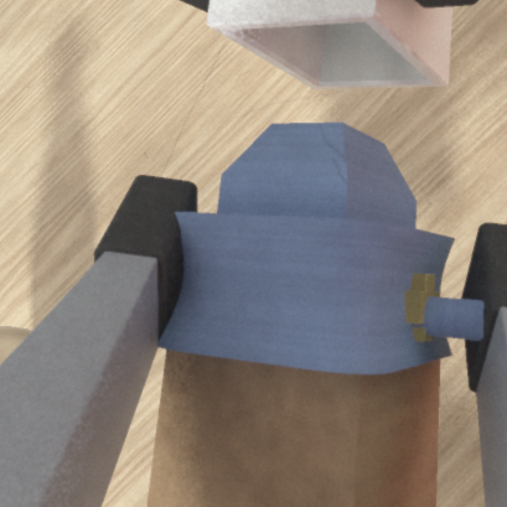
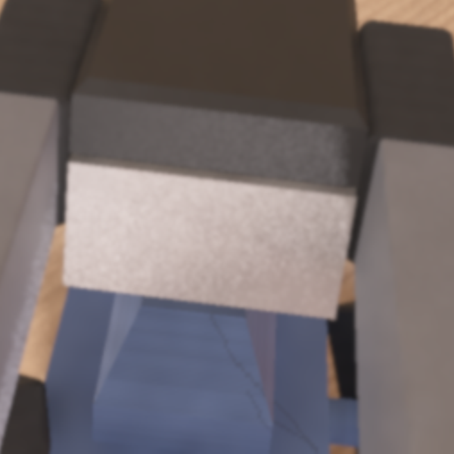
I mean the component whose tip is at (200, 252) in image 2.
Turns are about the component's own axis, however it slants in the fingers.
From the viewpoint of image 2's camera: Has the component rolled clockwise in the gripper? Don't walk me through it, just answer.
yes
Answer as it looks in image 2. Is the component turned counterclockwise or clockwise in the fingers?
clockwise
